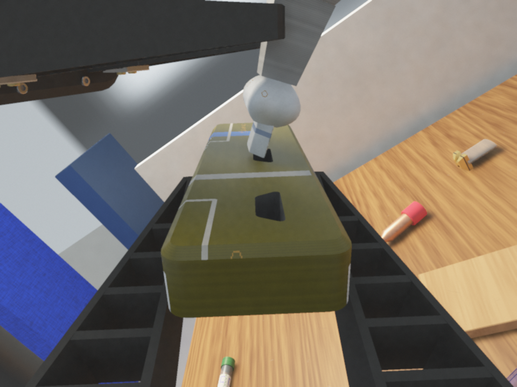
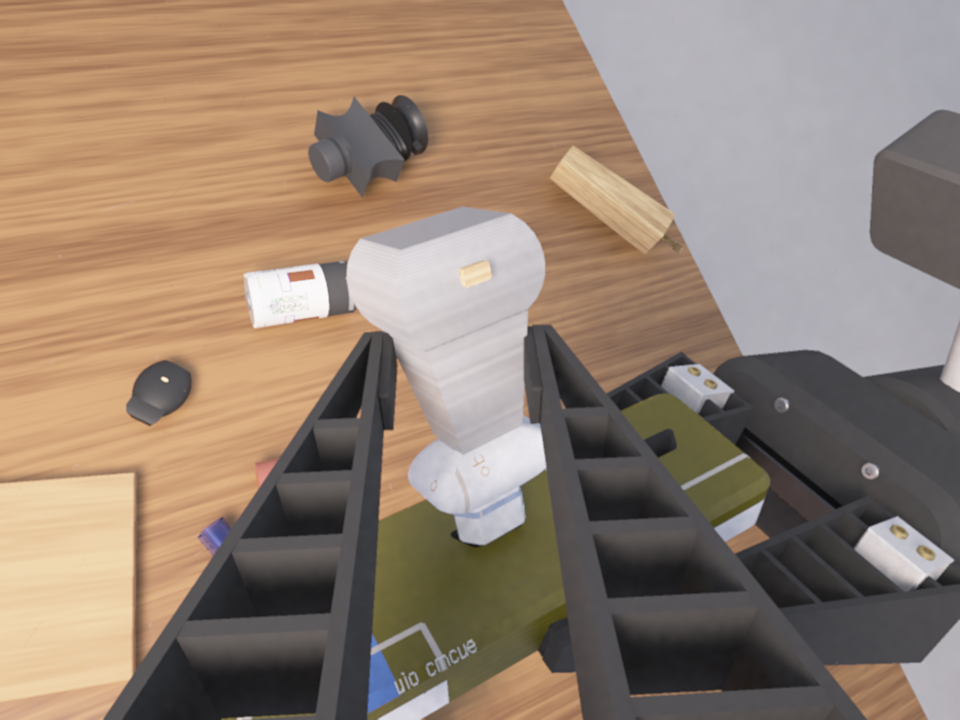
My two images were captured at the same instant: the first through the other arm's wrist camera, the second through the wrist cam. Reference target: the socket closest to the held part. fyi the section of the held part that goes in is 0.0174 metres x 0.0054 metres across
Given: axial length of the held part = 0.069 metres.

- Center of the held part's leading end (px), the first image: (254, 149)
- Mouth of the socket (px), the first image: (262, 155)
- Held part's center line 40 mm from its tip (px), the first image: (288, 34)
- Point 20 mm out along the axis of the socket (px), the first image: (260, 98)
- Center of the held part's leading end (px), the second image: (498, 528)
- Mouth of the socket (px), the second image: (492, 526)
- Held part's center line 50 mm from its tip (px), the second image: (454, 323)
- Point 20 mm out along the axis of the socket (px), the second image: (491, 466)
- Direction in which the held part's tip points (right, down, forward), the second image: [0.18, 0.90, 0.40]
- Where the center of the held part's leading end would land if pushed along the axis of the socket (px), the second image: (498, 534)
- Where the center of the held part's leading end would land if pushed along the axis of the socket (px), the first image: (255, 155)
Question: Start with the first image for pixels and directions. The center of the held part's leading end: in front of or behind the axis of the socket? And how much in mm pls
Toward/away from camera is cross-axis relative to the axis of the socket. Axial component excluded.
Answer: 0 mm
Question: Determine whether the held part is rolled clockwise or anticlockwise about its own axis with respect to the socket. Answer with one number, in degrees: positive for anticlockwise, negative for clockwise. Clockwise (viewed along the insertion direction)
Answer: 4
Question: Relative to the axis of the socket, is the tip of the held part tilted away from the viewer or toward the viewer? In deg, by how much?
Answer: Toward, 1°
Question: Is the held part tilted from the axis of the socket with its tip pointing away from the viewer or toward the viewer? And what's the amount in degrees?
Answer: Toward, 1°
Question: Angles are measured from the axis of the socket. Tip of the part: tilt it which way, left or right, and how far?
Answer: 18° to the right
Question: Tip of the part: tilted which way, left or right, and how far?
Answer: 18° to the left
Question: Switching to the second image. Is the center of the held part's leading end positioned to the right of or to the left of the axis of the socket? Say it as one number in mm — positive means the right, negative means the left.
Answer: 1
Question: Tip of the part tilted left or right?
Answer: Right
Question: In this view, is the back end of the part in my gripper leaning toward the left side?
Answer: Yes
